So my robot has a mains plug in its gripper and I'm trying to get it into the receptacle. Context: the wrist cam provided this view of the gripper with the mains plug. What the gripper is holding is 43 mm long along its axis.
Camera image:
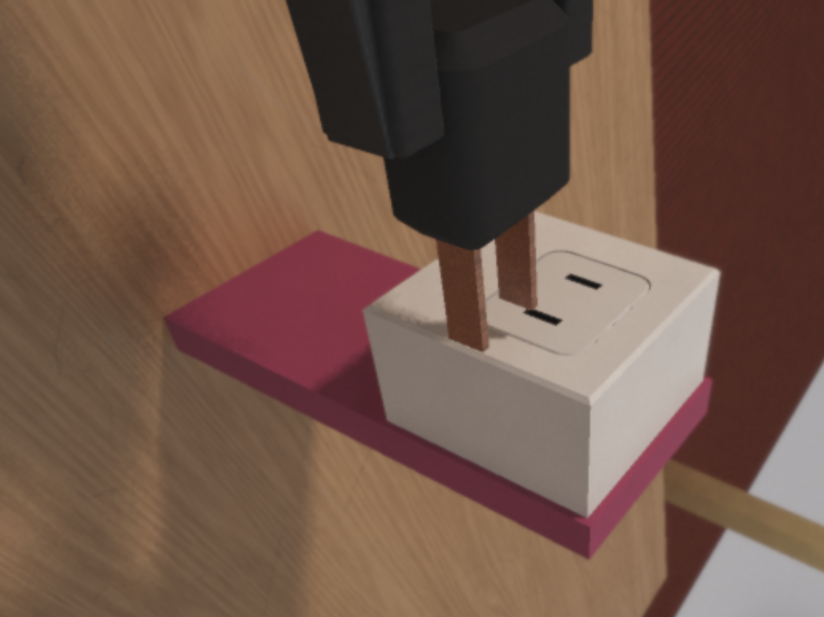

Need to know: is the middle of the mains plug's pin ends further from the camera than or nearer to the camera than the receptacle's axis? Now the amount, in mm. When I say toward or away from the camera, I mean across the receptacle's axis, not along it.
14.1 mm nearer
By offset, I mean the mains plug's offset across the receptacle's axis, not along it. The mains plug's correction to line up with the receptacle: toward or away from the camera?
Away
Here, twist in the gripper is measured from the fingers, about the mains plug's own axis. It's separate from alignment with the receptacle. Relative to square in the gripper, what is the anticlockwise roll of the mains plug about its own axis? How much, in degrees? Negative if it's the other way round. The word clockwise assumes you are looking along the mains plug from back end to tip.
0.0
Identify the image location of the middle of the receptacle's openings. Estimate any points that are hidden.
[563, 298]
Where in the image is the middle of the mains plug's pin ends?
[494, 324]
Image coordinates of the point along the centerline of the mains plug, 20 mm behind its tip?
[484, 199]
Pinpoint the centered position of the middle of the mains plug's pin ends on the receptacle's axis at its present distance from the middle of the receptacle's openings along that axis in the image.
[563, 272]
